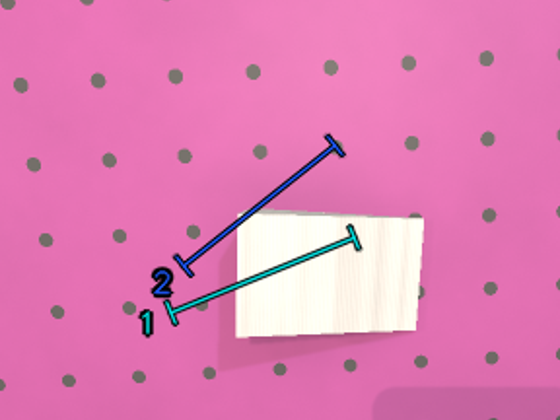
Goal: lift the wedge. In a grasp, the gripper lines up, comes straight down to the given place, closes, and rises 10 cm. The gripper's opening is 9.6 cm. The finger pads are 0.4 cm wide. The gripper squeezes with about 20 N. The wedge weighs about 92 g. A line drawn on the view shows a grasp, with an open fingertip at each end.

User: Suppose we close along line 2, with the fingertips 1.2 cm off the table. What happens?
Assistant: A finger catches its edge, and pushes it aside.
